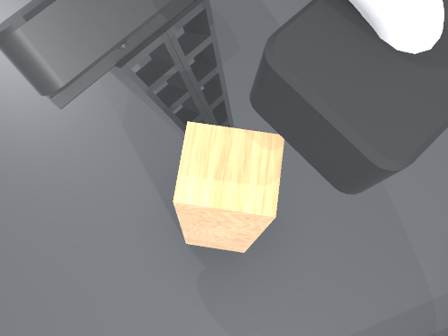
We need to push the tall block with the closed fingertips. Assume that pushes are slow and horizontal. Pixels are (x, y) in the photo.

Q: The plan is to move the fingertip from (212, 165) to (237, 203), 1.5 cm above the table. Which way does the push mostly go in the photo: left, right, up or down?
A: down

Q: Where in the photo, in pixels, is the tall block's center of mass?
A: (222, 203)

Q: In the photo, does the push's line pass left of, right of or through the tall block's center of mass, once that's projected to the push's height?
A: Right of it

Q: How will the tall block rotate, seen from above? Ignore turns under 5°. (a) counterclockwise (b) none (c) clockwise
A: c
